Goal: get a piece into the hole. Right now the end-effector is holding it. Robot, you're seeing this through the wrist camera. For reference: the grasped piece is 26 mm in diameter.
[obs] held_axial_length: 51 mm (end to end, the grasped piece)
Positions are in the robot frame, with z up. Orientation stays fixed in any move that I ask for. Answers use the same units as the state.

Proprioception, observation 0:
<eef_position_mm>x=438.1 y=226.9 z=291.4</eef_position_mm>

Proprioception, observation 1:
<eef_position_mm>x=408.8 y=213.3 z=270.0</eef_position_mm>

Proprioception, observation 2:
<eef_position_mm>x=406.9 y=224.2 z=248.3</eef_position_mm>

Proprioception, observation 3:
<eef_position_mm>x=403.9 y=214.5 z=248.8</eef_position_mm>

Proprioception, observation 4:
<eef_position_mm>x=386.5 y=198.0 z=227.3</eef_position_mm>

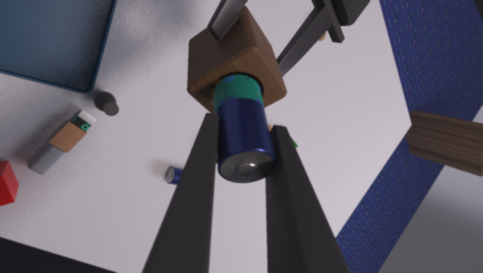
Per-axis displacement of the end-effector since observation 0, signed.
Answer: x=-51.6 y=-28.9 z=-64.1
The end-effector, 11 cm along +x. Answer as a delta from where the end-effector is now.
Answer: x=110.0 y=0.0 z=0.0
